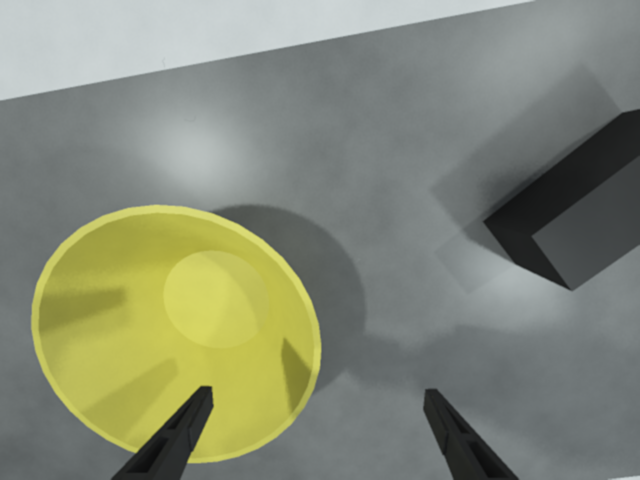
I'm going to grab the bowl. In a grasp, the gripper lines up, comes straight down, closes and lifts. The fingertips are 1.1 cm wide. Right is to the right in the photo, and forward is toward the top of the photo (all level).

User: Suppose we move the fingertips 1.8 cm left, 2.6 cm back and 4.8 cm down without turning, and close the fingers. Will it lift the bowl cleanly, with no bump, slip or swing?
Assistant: No.

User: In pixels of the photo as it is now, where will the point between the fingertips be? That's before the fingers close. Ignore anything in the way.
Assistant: (289, 373)

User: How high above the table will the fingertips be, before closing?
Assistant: 3.7 cm

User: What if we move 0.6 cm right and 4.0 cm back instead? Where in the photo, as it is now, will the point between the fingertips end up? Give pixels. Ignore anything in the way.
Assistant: (330, 470)

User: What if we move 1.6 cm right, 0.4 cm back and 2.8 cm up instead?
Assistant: (364, 468)

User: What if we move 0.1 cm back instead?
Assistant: (318, 399)

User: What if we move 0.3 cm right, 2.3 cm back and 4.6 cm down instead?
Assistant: (323, 372)

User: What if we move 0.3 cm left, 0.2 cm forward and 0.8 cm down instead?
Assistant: (312, 380)

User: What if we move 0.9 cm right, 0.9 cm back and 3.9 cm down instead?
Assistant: (334, 359)

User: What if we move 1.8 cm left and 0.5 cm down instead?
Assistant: (278, 388)

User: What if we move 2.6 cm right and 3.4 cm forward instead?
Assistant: (382, 326)
